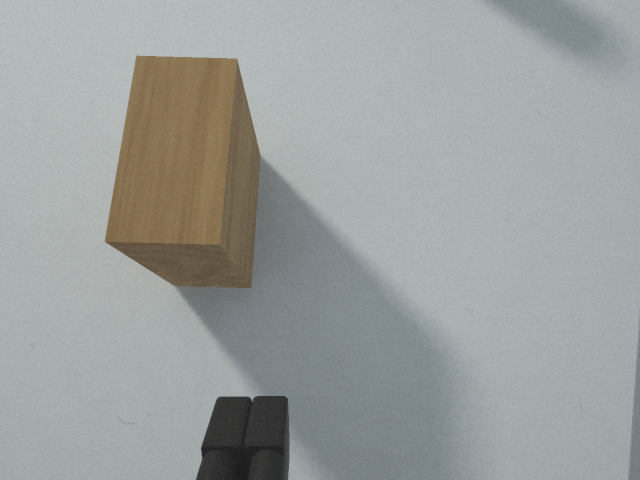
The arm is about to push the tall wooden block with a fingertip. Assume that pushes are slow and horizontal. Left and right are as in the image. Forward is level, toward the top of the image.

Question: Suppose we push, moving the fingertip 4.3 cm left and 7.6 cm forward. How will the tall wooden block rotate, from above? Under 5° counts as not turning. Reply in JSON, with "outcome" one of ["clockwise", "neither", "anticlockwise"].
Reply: {"outcome": "clockwise"}

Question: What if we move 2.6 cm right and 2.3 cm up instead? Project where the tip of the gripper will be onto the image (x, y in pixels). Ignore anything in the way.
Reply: (345, 438)

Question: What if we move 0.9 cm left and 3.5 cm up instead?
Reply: (192, 445)

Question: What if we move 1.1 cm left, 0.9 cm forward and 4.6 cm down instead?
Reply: (241, 391)

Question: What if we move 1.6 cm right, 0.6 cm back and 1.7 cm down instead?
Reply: (307, 441)
